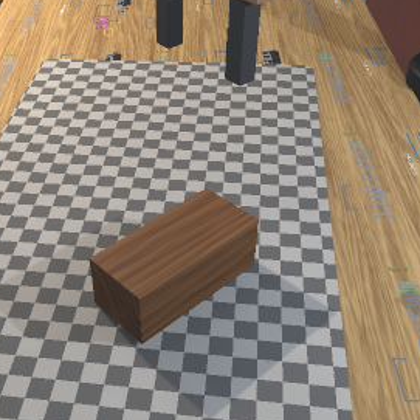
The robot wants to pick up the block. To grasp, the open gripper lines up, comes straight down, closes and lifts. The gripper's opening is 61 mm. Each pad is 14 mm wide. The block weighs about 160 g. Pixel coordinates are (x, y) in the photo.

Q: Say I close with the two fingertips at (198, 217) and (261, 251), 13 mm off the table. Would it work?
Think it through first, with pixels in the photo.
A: Way in: clear.
The fingers overlap it by 32 mm from their tips.
Width at the pads: 51 mm
Once gripped, the pads press on it head-on.
Weight: about 160 g
Center of mass: (176, 261), 56 mm horizontally from the middle of where it's gripped
The pads can hold that.
Answer: Yes.
